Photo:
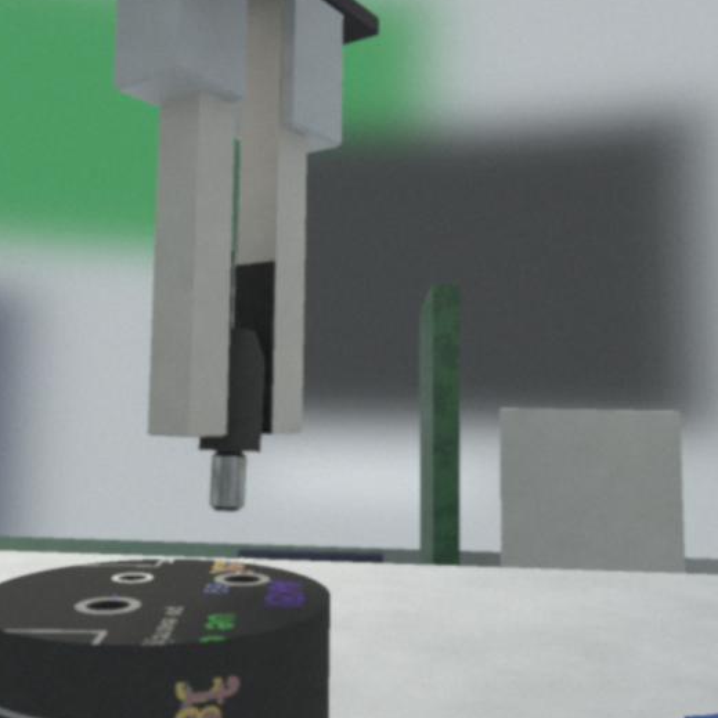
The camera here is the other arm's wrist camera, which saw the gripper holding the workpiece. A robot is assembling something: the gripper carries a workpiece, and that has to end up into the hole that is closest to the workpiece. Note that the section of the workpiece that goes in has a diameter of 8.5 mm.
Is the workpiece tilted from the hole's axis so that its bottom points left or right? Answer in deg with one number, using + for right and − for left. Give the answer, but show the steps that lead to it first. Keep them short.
Bottom at (226, 510)
30 mm back along its center line: (232, 384)
If it were straight, that would be at (230, 384)
The difference has a component of 2.5 px right
At about 4.12 px/mm, that's 2.5 / 4.12 = 0.6 mm
Its back end leans asin(0.6 / 30) = 1° that way, so its bottom points left
=> -1
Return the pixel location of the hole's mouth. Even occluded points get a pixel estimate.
(241, 579)
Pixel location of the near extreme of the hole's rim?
(242, 583)
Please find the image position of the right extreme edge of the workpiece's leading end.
(239, 510)
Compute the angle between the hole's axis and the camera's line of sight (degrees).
78°
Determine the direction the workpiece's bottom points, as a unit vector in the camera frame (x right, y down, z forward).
[-0.03, 0.98, -0.17]
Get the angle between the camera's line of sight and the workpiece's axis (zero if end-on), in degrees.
86°
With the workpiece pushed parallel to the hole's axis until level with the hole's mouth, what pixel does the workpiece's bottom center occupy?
(224, 577)
